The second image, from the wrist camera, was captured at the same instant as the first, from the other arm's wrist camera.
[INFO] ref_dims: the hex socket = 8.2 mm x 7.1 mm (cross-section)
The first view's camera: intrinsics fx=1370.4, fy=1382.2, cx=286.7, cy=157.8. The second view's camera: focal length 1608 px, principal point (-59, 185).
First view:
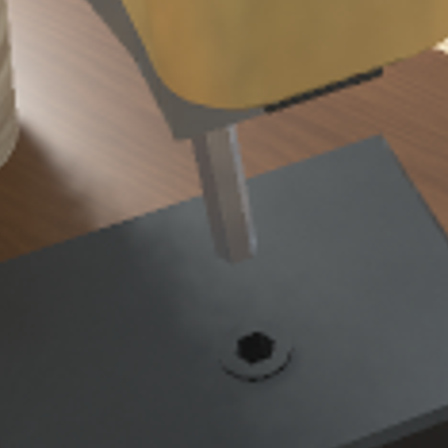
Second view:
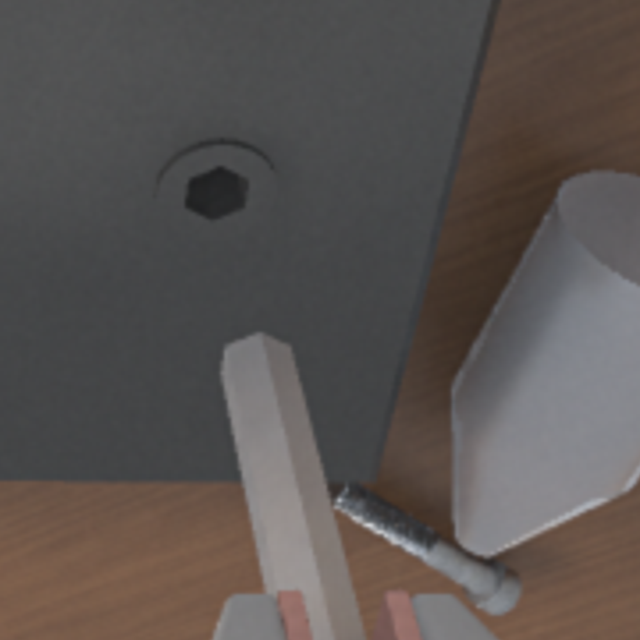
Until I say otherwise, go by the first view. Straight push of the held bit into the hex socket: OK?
Yes. It's lined up and straight, so guide it straight in.
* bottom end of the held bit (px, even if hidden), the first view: (236, 250)
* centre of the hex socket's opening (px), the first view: (255, 347)
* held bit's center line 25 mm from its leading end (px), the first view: (216, 147)
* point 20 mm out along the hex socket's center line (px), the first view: (241, 277)
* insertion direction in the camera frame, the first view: [0.10, 0.72, 0.69]
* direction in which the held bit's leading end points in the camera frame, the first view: [0.11, 0.72, 0.69]
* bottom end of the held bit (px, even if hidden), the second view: (254, 356)
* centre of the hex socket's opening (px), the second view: (216, 193)
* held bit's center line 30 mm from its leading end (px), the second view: (310, 596)
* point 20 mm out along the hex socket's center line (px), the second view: (243, 309)
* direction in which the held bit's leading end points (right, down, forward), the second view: [-0.01, -0.61, 0.79]
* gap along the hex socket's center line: 27.3 mm
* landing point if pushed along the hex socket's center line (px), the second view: (216, 193)
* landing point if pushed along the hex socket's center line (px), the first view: (255, 347)
